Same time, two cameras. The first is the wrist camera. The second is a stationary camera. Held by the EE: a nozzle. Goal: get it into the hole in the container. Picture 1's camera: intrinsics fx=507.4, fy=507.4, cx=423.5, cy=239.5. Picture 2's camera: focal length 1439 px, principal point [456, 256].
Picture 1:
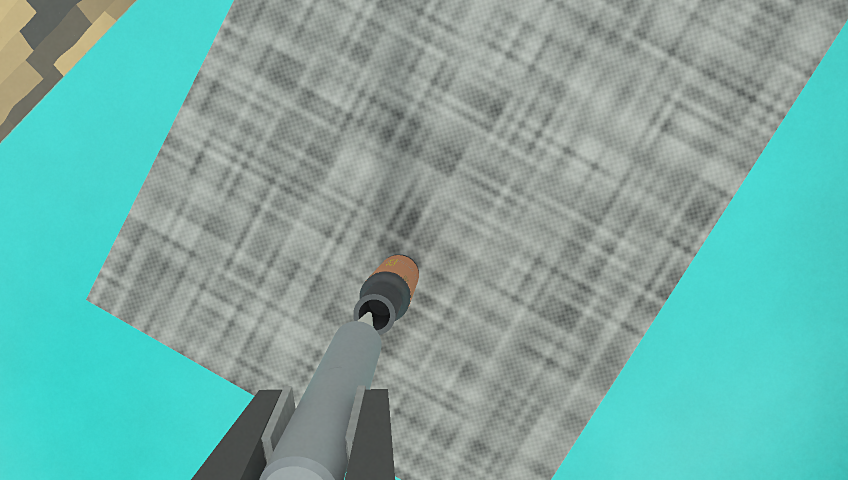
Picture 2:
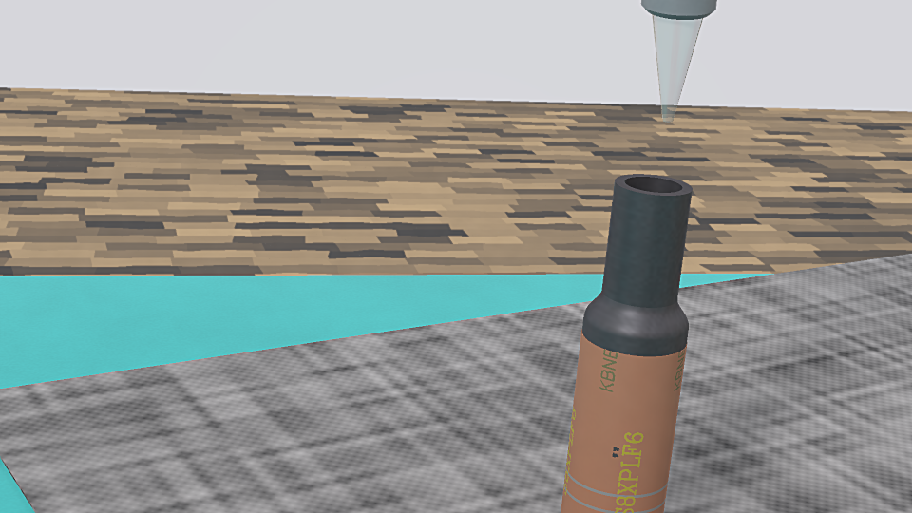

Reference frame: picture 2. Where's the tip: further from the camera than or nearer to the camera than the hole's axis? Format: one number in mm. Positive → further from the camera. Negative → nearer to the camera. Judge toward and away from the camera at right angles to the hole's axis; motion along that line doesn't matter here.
2.6
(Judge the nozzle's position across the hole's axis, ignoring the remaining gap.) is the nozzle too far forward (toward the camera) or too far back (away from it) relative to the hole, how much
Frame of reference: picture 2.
too far back, 2.6 mm
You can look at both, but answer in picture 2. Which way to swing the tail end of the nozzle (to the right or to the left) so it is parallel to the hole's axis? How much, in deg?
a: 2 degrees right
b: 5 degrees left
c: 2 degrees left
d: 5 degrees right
a
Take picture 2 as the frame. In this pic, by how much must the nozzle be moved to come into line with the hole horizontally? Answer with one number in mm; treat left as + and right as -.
+1.0 mm
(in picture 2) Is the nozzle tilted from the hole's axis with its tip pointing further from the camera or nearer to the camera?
Further
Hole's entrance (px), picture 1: [374, 315]
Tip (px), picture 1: [369, 314]
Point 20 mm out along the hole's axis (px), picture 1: [363, 332]
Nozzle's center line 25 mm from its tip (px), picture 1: [354, 351]
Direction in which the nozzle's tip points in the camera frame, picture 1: [0.04, -0.22, 0.97]
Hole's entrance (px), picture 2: [653, 184]
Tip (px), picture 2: [667, 120]
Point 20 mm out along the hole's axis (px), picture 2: [667, 72]
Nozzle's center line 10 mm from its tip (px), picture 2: [672, 65]
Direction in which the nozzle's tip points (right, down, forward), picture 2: [-0.03, 0.90, 0.43]
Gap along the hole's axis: 11.1 mm
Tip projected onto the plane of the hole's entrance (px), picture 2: [659, 181]
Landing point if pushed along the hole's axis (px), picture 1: [374, 306]
